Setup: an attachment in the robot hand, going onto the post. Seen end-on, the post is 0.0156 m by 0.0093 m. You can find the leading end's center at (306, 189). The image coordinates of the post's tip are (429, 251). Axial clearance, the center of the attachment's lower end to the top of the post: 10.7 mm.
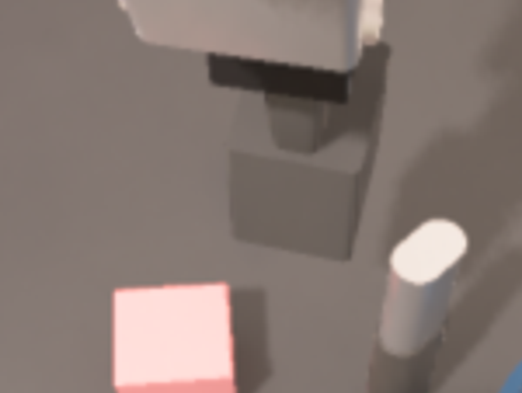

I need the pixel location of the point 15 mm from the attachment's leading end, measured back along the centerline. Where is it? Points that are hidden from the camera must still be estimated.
(309, 132)

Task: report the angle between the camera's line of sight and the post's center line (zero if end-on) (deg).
34.6

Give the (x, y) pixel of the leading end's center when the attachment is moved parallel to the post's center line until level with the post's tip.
(305, 224)

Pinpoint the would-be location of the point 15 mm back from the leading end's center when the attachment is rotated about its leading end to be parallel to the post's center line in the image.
(309, 132)

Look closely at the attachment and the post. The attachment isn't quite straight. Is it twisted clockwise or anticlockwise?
anticlockwise

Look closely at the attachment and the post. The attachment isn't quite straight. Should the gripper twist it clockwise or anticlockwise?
clockwise

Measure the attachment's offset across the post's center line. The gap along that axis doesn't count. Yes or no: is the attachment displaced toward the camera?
No

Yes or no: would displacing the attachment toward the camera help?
Yes

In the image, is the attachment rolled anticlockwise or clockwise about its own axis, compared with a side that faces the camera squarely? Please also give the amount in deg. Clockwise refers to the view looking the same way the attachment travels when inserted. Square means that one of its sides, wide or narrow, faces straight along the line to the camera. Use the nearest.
10.8° clockwise

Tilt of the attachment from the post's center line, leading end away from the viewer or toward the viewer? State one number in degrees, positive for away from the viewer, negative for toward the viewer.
0.0

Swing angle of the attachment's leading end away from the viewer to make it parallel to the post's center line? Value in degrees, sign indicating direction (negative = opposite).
0.0

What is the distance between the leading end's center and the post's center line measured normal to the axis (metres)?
0.0232
